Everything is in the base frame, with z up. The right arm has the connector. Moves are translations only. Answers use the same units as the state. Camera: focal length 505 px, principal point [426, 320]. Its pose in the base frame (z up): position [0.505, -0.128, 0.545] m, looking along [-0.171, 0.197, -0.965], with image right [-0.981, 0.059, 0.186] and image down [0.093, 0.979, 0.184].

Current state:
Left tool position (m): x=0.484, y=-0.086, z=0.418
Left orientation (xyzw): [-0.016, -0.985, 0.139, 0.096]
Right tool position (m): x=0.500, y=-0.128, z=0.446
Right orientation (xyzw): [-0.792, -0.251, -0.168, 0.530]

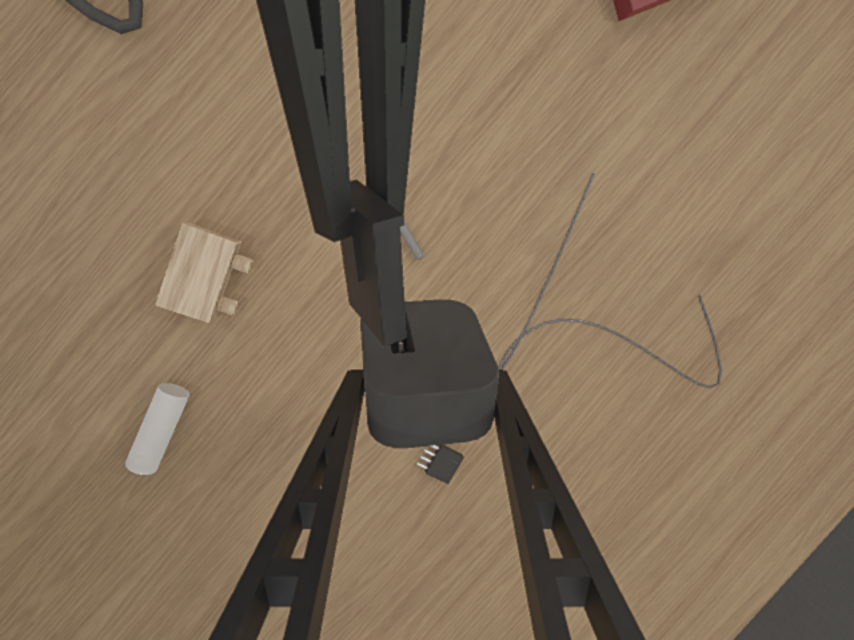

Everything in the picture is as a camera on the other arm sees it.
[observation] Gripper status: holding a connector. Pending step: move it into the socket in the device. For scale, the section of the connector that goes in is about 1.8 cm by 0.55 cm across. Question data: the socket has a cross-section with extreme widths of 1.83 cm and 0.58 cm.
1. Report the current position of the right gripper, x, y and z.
x=0.500, y=-0.128, z=0.446
